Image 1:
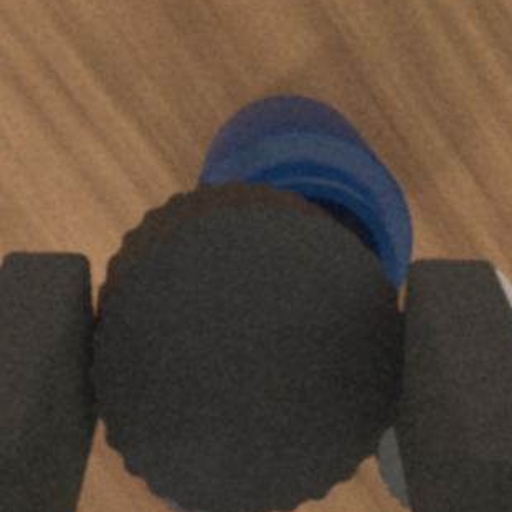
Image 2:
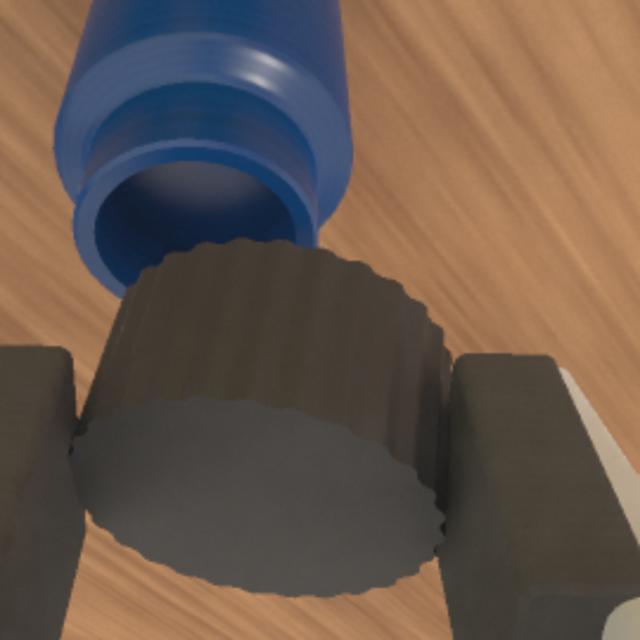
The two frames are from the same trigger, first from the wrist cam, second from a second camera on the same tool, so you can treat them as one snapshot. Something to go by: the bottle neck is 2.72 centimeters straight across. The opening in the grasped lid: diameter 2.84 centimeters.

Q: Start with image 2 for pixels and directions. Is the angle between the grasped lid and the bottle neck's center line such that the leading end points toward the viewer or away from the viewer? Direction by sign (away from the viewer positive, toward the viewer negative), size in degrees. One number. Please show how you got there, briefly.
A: Leading end at (281, 356)
10 mm back along its center line: (264, 444)
If it were straight, that would be at (281, 441)
The difference has a component of 5.3 px away from the viewer
At about 6.7 px/mm, that's 5.3 / 6.7 = 0.8 mm
Its rear end leans asin(0.8 / 10) = 5° that way, so its leading end points toward the viewer
Answer: -5

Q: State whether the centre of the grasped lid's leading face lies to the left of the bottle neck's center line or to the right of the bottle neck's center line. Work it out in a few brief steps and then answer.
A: Leading end at (281, 356), bottle neck at (195, 240)
Gap along the axis ≈ 16.2 mm
Pushed straight on, it lands at (281, 243)
Its miss has a component of 85.9 px to the right
Scale that way ≈ 9.07 px/mm
Offset = 85.9 / 9.07 = 9.5 mm
Answer: right

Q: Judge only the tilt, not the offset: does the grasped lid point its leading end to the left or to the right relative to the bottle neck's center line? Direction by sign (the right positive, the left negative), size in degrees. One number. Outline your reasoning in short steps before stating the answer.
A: Leading end at (281, 356)
10 mm back along its center line: (264, 444)
If it were straight, that would be at (281, 441)
The difference has a component of 16.8 px to the left
At about 11.06 px/mm, that's 16.8 / 11.06 = 1.5 mm
Its rear end leans asin(1.5 / 10) = 9° that way, so its leading end points to the right
Answer: 9
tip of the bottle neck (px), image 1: (304, 272)
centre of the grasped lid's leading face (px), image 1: (234, 314)
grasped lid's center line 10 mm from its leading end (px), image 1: (246, 342)
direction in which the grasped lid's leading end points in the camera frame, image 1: [-0.17, -0.09, 0.98]
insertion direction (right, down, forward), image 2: [0.00, -0.65, 0.76]
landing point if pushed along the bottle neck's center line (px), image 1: (236, 270)

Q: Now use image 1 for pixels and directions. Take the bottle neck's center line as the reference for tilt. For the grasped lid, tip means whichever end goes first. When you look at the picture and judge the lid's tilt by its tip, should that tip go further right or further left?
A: The tip should go further right.

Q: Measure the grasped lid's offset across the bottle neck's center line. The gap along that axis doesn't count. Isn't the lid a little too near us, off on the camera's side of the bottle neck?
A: Yes

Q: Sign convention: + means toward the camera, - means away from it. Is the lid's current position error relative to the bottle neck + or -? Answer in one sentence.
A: The error is +.
